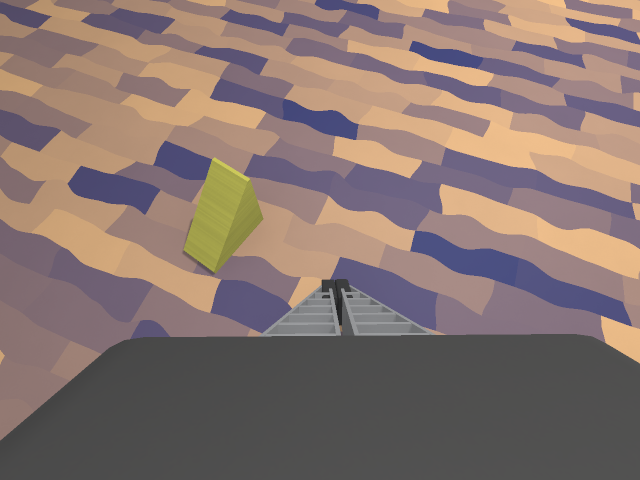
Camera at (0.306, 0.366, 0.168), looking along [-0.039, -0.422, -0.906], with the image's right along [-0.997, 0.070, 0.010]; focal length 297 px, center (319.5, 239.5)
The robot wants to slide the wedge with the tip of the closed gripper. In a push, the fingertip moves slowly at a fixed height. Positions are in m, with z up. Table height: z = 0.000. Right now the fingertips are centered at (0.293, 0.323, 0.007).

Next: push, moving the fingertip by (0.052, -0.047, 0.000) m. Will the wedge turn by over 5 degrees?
Yes
